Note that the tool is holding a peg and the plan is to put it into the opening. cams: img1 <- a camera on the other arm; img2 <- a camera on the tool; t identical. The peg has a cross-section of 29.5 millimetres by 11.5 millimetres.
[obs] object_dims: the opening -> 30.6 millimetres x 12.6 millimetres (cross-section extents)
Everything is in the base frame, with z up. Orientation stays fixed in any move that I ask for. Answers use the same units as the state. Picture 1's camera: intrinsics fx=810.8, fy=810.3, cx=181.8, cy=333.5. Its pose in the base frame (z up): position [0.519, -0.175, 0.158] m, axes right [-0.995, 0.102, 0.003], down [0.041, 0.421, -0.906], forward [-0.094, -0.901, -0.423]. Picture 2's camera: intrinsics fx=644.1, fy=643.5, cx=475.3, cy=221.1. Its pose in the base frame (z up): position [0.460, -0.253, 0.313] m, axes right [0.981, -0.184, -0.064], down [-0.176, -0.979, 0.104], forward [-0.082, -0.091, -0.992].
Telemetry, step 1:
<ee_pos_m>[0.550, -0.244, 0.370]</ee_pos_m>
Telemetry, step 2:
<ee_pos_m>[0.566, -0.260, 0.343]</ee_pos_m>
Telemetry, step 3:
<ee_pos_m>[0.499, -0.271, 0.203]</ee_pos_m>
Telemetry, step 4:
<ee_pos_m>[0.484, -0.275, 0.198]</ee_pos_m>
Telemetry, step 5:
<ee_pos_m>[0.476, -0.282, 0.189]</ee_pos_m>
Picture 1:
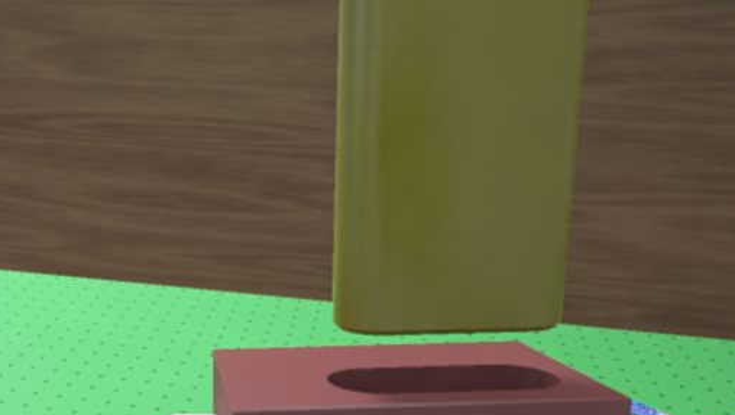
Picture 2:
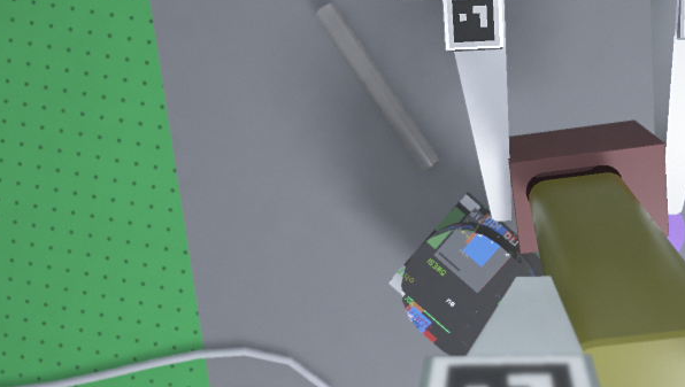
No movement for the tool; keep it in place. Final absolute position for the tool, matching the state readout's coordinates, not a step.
[0.476, -0.282, 0.189]
